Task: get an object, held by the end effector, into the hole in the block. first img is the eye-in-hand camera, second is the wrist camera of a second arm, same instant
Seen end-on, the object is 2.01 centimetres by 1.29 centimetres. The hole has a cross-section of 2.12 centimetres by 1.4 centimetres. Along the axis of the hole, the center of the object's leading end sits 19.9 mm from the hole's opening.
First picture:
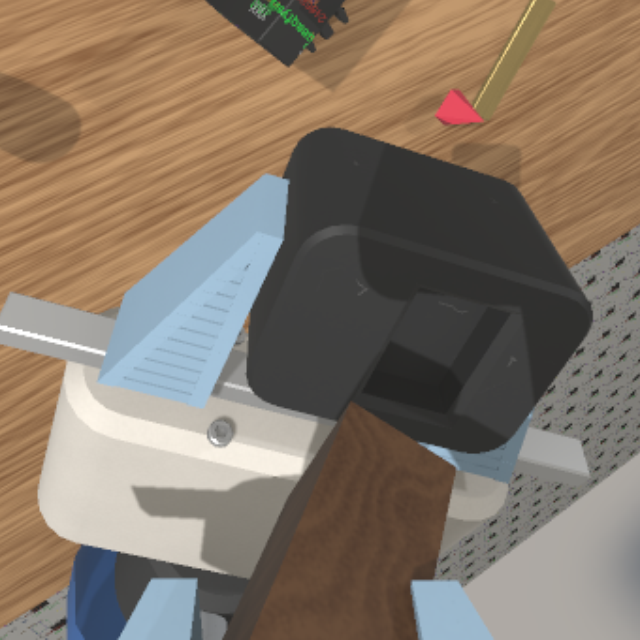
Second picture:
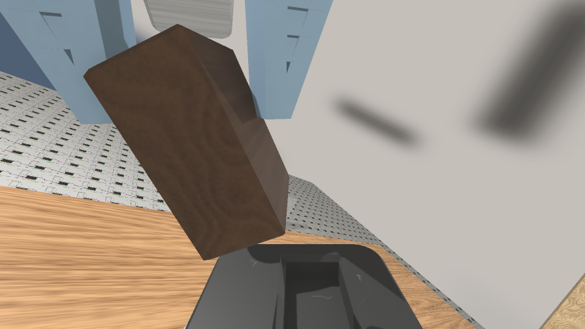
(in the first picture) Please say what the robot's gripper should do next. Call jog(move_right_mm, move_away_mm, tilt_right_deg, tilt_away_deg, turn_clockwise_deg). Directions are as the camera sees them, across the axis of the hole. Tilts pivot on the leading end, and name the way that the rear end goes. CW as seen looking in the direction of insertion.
jog(11.7, 3.6, 21, 9, -2)
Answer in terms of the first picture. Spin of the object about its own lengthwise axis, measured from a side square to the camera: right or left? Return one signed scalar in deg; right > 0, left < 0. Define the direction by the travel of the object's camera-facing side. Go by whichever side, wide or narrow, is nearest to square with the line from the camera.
12
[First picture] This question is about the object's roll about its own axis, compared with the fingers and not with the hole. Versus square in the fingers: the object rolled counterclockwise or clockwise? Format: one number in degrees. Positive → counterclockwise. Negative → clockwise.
-22
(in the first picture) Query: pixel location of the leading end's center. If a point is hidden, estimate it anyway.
(366, 479)
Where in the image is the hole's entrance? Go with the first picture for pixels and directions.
(435, 361)
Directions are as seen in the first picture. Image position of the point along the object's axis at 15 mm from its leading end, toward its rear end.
(325, 598)
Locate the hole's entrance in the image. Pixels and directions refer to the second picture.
(316, 289)
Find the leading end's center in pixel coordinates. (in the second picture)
(256, 212)
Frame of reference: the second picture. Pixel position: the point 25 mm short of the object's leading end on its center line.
(186, 79)
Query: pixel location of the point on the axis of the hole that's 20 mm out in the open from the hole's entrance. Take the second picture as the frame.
(319, 204)
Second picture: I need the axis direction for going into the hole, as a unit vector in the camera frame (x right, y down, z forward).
[0.00, 0.97, 0.25]
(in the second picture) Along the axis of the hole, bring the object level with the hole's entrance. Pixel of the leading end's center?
(260, 301)
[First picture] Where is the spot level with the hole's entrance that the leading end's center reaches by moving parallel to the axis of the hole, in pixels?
(350, 356)
